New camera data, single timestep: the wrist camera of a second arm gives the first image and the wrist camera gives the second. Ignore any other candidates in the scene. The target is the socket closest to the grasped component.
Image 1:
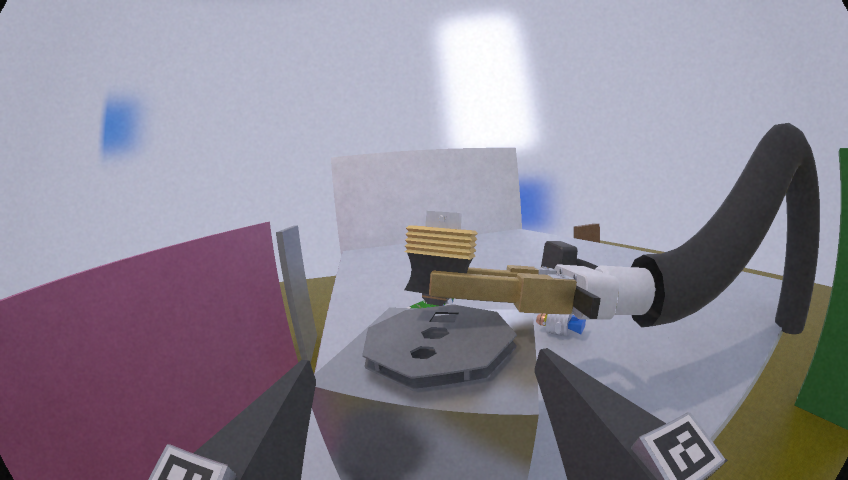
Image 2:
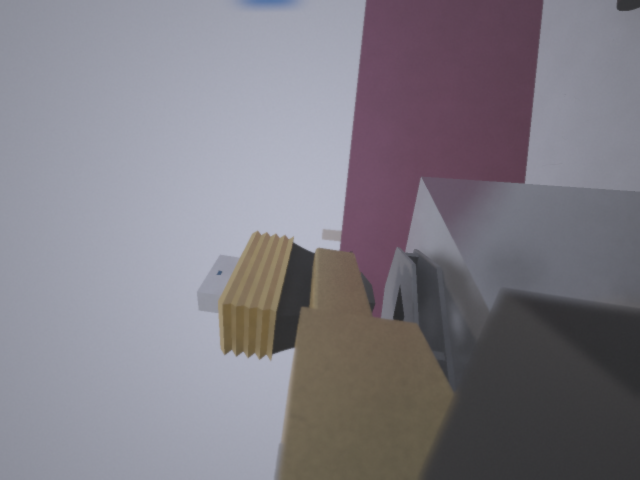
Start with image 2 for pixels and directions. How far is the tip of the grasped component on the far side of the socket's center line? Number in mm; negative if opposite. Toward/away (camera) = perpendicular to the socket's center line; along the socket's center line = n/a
4.1

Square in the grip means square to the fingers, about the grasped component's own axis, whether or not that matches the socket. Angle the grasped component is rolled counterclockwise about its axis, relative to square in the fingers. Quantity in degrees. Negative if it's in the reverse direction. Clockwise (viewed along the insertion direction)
-12

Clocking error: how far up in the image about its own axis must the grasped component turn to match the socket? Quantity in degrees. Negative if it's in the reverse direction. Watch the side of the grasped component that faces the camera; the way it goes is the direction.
1

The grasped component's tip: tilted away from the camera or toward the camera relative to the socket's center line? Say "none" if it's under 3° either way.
away

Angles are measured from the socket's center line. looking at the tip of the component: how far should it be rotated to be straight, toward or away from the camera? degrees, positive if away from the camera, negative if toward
-11°

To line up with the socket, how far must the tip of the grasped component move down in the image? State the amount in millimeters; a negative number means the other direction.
4.0

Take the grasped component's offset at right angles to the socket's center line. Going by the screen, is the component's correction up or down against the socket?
The correction is down on the screen.
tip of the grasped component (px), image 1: [436, 303]
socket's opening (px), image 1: [444, 317]
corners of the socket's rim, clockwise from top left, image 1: [435, 311], [459, 312], [454, 322], [428, 321]
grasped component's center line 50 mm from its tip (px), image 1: [441, 242]
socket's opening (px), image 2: [398, 316]
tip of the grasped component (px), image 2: [370, 303]
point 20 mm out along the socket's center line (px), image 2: [352, 310]
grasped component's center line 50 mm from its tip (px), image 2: [263, 288]
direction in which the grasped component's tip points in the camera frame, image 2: [0.99, 0.15, 0.05]
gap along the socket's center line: 12.3 mm
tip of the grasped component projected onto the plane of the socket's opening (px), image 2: [397, 307]
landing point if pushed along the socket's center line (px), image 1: [437, 316]

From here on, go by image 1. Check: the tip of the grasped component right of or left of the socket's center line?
left
